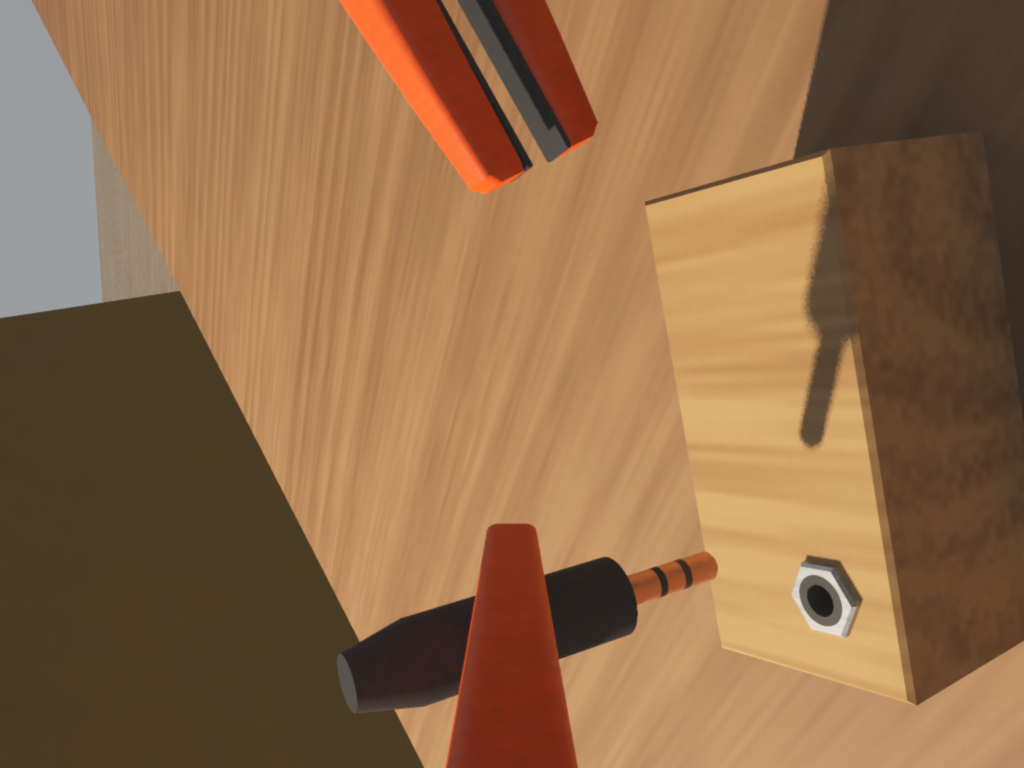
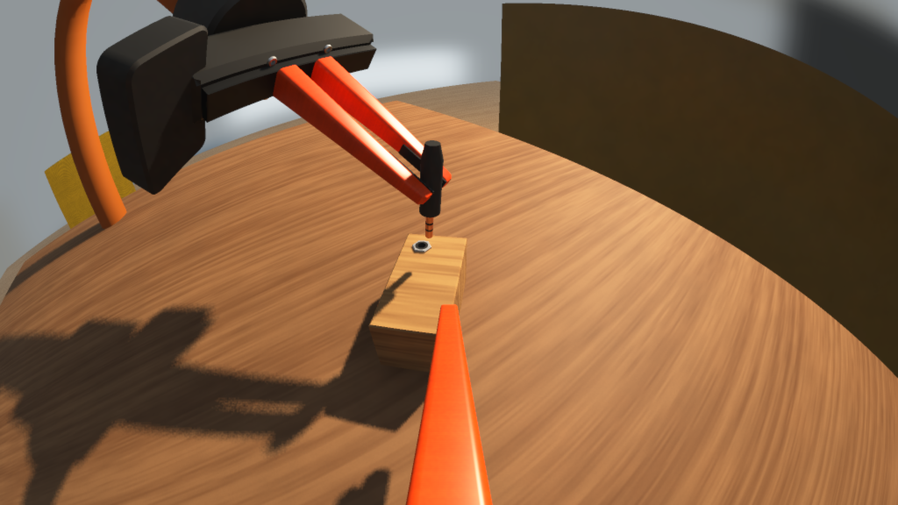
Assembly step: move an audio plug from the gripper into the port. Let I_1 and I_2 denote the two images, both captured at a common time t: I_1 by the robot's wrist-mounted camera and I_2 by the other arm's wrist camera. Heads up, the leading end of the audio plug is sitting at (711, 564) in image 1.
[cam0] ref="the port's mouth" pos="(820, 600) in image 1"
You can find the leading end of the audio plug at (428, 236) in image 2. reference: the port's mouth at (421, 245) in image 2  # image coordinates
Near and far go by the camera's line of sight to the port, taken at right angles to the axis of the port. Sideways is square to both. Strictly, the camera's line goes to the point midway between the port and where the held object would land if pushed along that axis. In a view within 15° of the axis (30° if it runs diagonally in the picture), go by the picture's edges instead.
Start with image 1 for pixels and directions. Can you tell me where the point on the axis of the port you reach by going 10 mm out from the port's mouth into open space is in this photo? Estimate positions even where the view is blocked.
(763, 627)
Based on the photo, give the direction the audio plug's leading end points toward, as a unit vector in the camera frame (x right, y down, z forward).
[0.88, -0.18, 0.44]
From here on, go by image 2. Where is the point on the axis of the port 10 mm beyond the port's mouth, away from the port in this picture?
(420, 228)
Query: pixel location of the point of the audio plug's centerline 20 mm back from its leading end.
(430, 199)
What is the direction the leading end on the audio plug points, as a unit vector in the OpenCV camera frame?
[-0.07, 0.75, 0.66]
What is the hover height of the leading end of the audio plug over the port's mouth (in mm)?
11 mm
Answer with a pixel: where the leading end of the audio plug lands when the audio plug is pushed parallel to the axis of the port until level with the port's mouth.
(430, 255)
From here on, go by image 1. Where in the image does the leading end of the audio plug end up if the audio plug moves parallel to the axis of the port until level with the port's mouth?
(774, 538)
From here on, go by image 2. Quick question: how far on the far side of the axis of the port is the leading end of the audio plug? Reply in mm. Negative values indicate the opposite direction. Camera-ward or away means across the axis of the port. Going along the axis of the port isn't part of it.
-8
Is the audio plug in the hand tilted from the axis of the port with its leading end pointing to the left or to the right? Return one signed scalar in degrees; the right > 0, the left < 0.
-5
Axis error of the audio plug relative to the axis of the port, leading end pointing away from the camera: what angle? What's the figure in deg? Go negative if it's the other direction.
3
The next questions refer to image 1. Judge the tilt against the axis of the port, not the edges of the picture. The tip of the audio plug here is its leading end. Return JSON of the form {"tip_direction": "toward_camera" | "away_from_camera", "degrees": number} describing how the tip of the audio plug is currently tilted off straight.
{"tip_direction": "toward_camera", "degrees": 4}
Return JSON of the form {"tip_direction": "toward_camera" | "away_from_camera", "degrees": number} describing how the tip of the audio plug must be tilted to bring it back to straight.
{"tip_direction": "away_from_camera", "degrees": 4}
